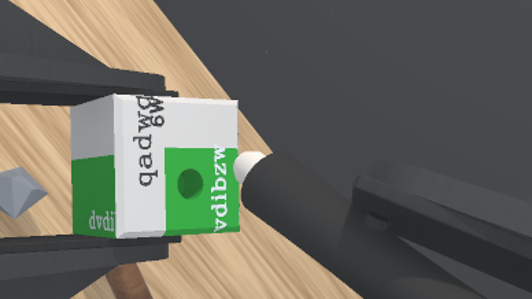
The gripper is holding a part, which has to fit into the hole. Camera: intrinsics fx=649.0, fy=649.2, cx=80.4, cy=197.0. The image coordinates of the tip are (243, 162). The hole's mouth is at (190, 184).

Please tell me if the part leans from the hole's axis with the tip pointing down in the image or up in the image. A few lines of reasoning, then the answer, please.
Tip at (243, 162)
20 mm back along its center line: (369, 258)
If it were straight, that would be at (385, 151)
The difference has a component of 107.8 px down in the image
At about 10.71 px/mm, that's 107.8 / 10.71 = 10.1 mm
Its rear end leans asin(10.1 / 20) = 30° that way, so its tip points up in the image
Answer: Up
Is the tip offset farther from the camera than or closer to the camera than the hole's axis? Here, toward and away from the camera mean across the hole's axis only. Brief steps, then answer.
Tip at (243, 162), hole at (190, 184)
Gap along the axis ≈ 17.9 mm
Pushed straight in, it lands at (163, 168)
Its miss has a component of 26.2 px closer to the camera
Scale that way ≈ 5.81 px/mm
Offset = 26.2 / 5.81 = 4.5 mm
Answer: Closer
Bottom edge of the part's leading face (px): (240, 173)
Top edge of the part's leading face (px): (247, 151)
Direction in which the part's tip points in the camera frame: [-0.41, -0.50, 0.76]
